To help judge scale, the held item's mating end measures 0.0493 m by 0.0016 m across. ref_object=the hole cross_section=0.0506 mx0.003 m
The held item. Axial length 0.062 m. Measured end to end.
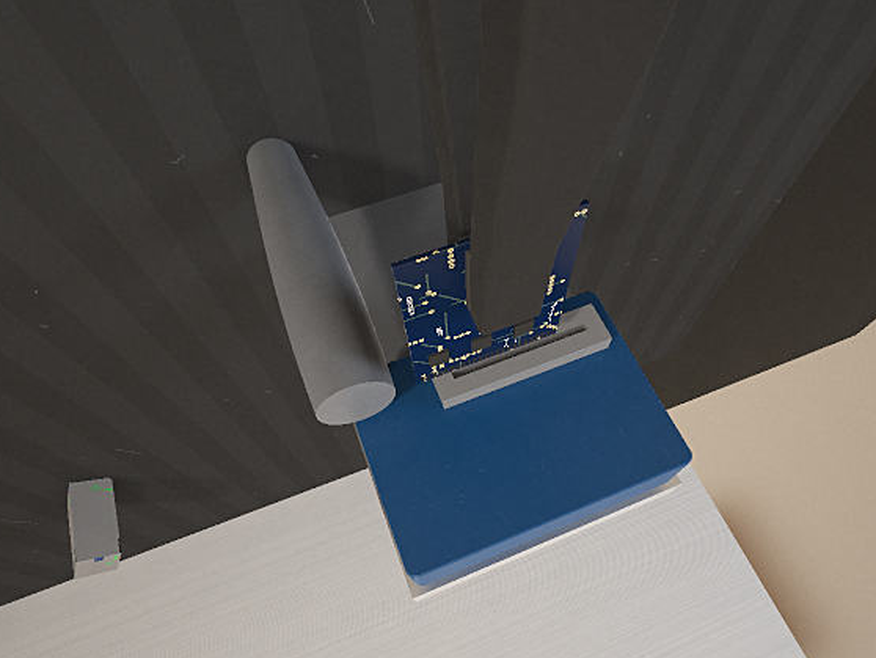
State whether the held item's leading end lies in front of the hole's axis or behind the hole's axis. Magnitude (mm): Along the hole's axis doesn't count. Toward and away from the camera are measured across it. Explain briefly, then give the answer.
Leading end at [487, 356], hole at [520, 350]
Gap along the axis ≈ 7.9 mm
Pushed straight in, it lands at [486, 367]
Its miss has a component of 20.2 px toward the viewer
Scale that way ≈ 2.58 px/mm
Offset = 20.2 / 2.58 = 7.8 mm
=> in front, 7.8 mm

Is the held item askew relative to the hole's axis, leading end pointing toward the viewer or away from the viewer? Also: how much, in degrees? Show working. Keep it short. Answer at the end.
If it were straight, the held item would be seen about 28° from end-on
It's seen about 27° from end-on
Its rear end leans 28 - 27 = 1° toward the viewer, so its leading end points away from the viewer
=> away, 1°

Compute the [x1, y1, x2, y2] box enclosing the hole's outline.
[450, 322, 587, 379]

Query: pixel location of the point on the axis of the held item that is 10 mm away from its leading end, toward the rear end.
[487, 341]

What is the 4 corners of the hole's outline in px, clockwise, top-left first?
[450, 371], [584, 322], [587, 329], [454, 379]

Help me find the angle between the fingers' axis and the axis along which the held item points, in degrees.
0°

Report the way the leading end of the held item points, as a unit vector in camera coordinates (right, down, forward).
[0.01, 0.43, 0.90]

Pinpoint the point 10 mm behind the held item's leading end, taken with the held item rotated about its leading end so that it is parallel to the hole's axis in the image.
[487, 341]

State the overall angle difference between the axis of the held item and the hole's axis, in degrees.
0°
